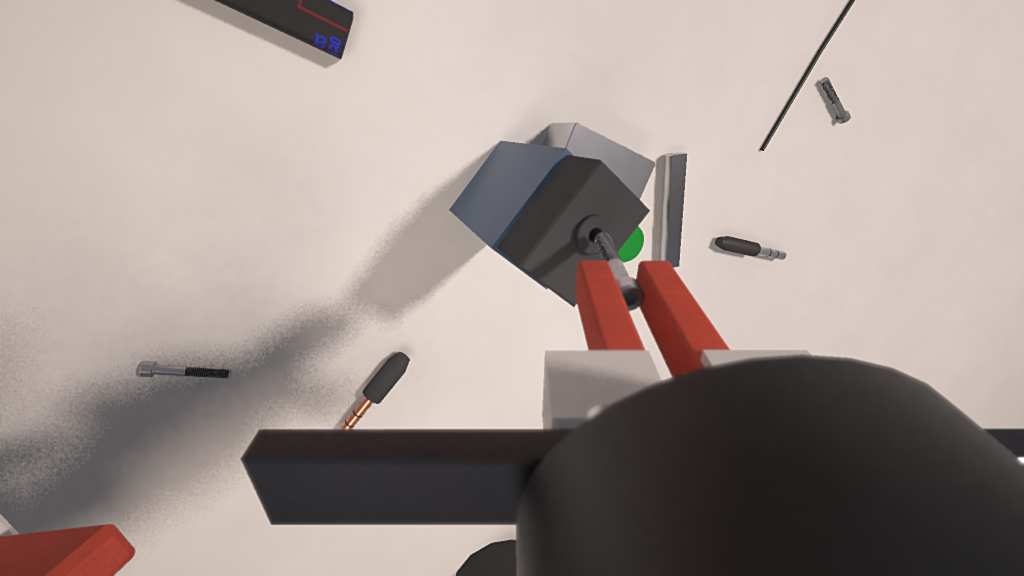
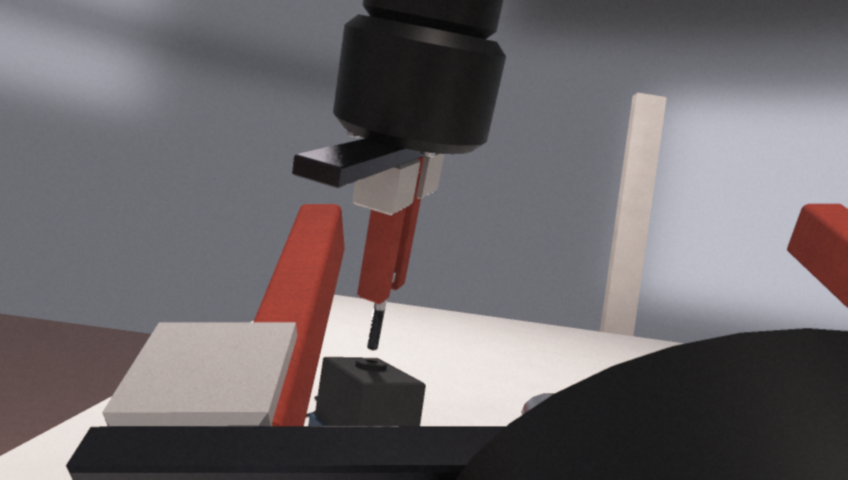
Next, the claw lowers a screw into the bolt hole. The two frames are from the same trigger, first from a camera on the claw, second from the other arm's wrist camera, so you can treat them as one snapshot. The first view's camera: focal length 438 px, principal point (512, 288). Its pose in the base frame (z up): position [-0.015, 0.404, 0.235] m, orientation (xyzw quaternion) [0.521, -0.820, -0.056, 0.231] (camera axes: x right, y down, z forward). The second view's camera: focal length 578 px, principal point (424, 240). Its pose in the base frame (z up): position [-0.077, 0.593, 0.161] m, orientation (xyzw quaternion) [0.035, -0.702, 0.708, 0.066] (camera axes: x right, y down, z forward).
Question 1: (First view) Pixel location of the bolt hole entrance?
(595, 235)
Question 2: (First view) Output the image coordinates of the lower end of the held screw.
(602, 239)
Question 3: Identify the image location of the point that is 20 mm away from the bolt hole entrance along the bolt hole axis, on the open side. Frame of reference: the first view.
(629, 251)
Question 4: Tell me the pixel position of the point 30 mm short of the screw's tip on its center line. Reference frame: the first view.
(623, 285)
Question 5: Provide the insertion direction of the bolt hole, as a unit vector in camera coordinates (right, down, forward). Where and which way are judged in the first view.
[-0.32, -0.33, 0.89]
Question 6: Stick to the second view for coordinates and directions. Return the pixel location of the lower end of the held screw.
(372, 347)
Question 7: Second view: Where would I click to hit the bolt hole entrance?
(371, 361)
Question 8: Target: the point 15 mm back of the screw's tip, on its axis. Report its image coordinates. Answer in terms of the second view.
(378, 316)
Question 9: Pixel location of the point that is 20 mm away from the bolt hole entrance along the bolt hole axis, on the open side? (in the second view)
(378, 314)
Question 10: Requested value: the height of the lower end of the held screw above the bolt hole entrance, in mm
6 mm
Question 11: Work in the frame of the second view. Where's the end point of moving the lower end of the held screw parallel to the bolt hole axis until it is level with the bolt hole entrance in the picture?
(370, 361)
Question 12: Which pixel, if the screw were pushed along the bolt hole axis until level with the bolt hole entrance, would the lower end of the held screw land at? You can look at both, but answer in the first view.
(593, 234)
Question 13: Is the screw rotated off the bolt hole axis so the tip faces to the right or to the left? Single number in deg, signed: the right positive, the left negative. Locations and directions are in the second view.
-2
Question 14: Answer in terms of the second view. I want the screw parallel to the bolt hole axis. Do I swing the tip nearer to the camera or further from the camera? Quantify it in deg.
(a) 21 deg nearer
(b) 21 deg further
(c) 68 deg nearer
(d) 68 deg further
a
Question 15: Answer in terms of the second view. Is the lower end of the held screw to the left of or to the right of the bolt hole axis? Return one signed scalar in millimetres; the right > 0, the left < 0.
-1
